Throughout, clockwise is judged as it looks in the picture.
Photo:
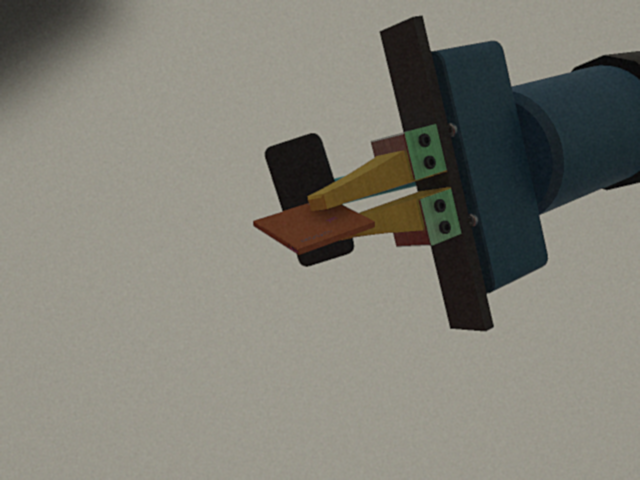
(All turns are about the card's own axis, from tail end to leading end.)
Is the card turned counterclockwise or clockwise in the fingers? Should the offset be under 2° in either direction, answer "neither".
clockwise
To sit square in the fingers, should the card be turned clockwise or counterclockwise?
counterclockwise
